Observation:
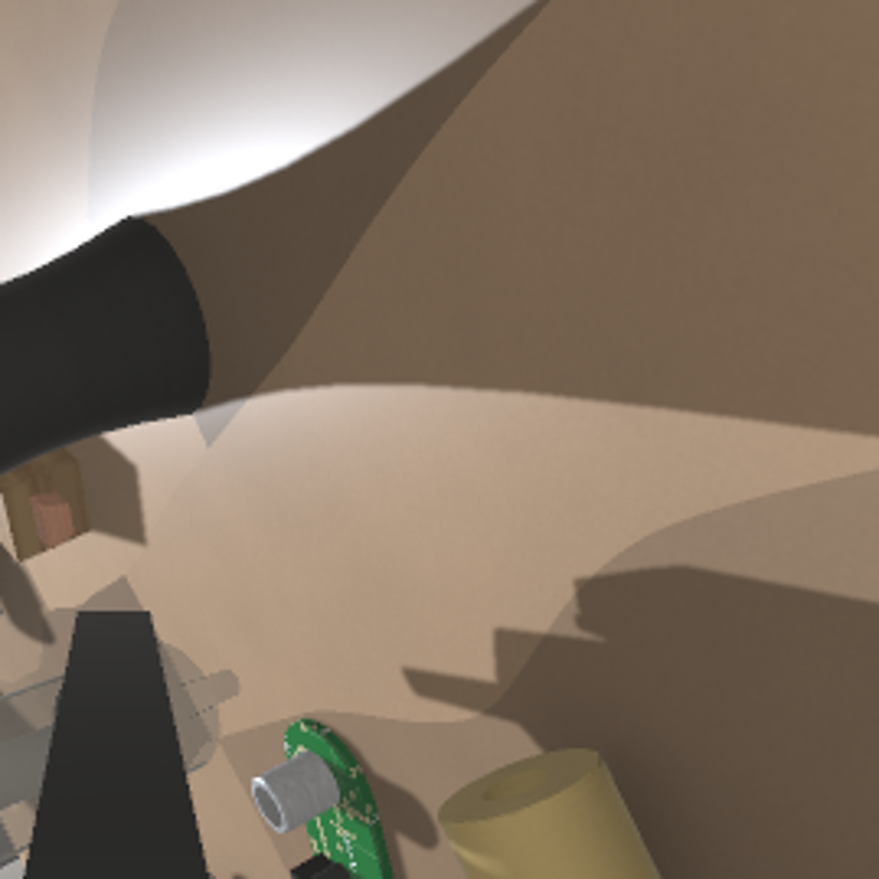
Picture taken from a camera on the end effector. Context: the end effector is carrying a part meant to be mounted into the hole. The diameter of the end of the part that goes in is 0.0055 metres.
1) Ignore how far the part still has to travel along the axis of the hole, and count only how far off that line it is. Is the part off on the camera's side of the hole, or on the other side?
the camera's side
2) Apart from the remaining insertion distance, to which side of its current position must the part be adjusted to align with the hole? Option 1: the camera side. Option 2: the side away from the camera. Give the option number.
2
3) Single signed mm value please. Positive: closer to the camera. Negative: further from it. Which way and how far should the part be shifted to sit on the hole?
-17.7
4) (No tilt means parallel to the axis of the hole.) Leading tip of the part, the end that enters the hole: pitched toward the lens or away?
Away
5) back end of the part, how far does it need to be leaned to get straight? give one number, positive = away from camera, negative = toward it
+22°
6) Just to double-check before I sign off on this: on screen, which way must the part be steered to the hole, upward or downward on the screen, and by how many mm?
Downward, 21.4 mm
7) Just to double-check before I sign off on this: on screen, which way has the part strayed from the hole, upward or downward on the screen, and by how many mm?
Upward, 21.4 mm
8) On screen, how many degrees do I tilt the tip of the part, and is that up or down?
2°, up
